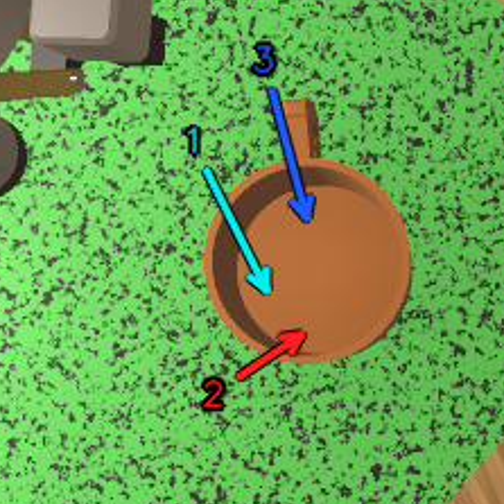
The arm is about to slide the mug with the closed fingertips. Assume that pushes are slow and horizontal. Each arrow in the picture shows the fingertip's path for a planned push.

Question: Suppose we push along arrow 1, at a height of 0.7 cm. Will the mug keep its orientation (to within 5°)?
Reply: No
